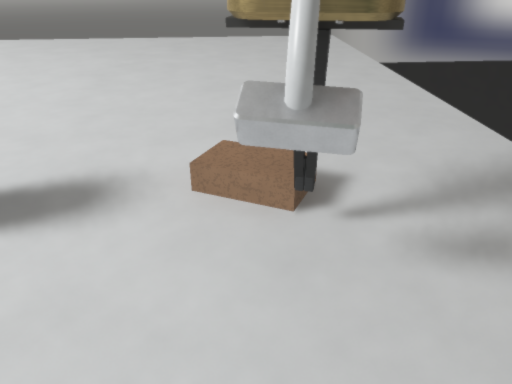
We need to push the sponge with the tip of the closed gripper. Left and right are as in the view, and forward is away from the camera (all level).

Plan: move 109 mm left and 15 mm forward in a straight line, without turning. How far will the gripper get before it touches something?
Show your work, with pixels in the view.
Path of the gripper's tip: (304, 189) to (164, 181)
Height above the table: 29 mm to 29 mm
Nothing is in the way.
Answer: All the way
